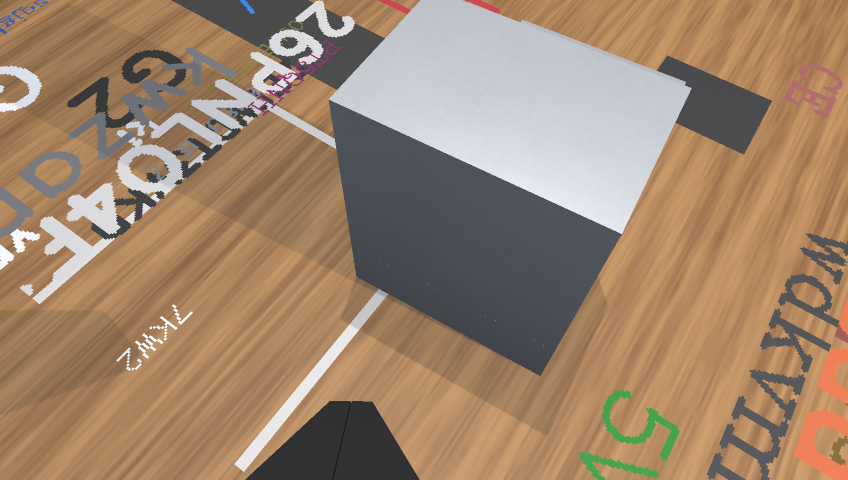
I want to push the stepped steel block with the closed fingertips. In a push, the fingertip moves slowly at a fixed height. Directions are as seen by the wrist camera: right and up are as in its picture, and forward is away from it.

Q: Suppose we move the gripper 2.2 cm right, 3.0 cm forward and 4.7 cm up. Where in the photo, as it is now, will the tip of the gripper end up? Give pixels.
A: (466, 168)

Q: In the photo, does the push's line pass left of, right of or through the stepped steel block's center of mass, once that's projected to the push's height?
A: Left of it

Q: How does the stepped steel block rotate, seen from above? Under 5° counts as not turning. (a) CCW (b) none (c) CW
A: c

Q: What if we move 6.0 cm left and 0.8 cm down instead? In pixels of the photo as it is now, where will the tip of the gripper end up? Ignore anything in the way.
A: (6, 469)

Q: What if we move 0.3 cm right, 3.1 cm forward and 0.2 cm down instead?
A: (383, 389)
